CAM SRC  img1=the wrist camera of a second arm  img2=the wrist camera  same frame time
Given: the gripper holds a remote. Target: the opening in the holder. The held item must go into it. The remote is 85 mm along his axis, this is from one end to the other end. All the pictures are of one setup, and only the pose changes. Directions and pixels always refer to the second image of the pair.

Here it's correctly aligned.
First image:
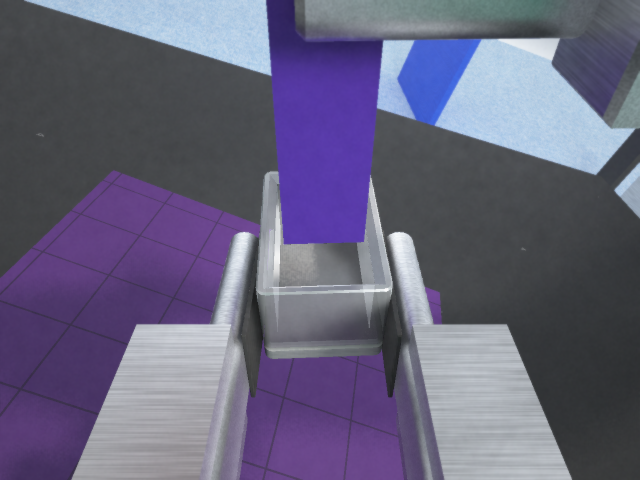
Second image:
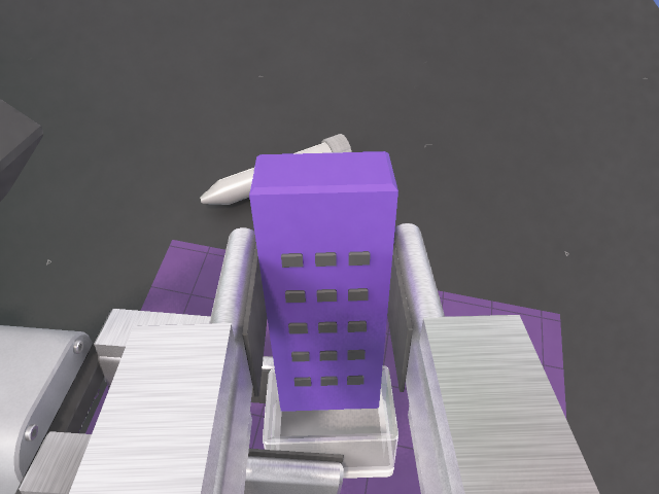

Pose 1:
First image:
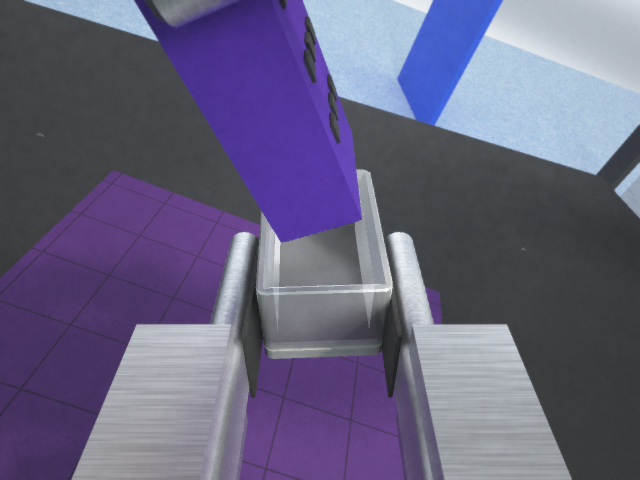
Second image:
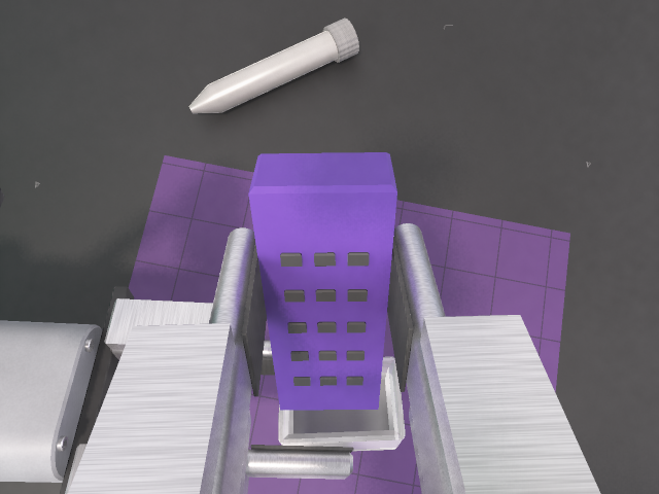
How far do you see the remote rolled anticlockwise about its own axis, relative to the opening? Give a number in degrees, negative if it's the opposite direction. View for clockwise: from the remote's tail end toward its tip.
-1.6

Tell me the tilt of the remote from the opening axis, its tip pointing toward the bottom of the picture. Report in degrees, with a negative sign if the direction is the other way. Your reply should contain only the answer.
20.8

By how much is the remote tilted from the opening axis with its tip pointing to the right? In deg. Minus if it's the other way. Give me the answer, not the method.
-0.3

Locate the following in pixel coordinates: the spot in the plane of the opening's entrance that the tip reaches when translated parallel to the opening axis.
(330, 398)

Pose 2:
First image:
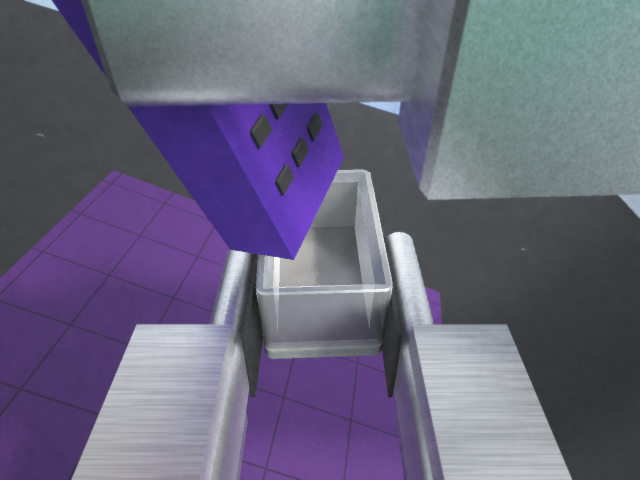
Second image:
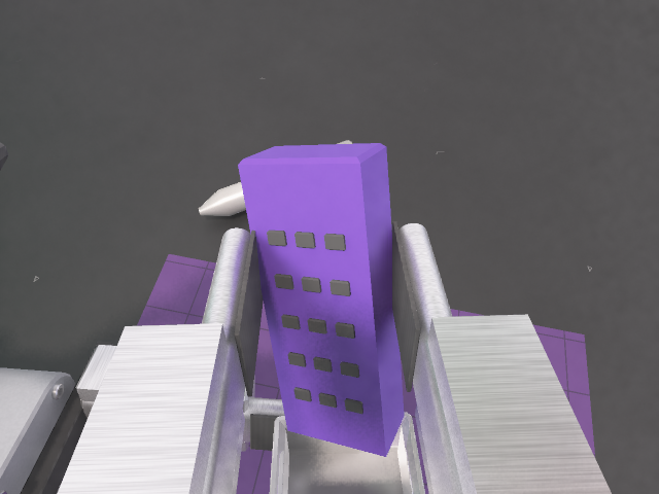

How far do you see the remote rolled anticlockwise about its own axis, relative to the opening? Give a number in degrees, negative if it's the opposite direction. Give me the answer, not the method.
-25.5

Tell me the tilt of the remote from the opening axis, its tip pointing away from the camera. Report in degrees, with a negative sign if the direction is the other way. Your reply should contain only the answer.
-16.8

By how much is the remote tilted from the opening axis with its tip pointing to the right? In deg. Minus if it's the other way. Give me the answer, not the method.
6.1

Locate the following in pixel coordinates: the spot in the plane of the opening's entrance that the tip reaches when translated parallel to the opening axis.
(346, 435)

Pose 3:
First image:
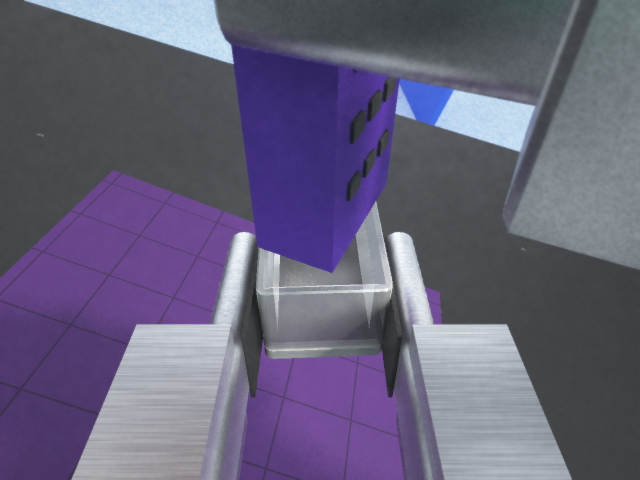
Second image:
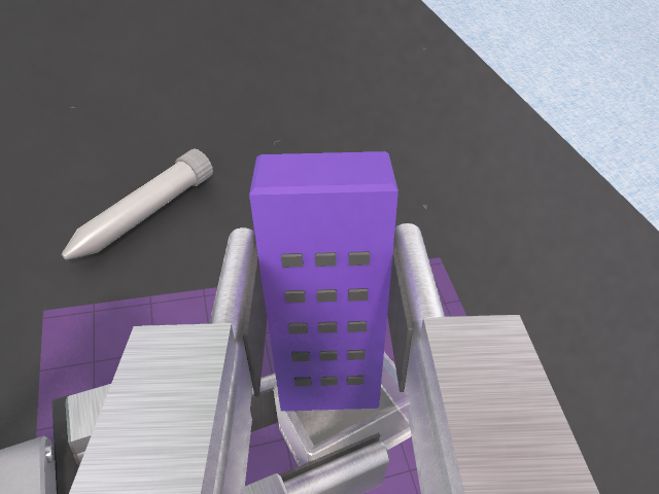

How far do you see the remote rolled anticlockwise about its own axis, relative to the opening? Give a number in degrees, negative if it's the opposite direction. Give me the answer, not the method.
-27.6

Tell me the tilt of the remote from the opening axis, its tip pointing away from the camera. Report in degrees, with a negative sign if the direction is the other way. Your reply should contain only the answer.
0.0

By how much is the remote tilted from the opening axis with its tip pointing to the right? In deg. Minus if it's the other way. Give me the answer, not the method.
0.0

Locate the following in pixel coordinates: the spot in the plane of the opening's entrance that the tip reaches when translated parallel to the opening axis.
(329, 402)

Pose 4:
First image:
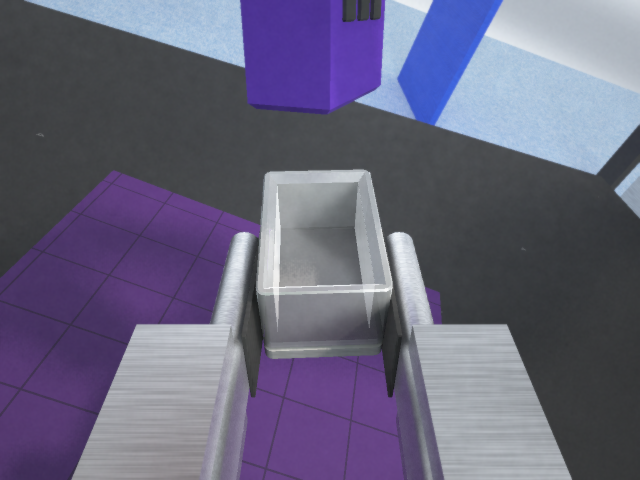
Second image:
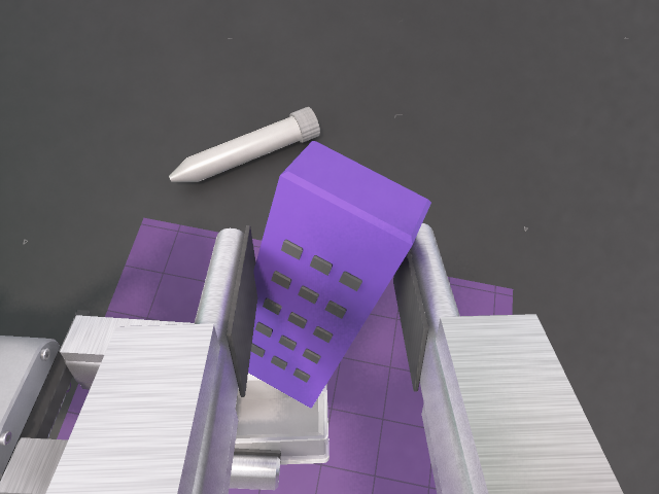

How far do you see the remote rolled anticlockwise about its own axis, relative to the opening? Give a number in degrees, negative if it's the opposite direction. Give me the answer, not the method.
-25.4

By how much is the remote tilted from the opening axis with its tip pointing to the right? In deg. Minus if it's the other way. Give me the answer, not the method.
-16.8

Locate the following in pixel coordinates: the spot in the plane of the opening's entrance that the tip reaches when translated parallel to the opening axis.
(287, 403)
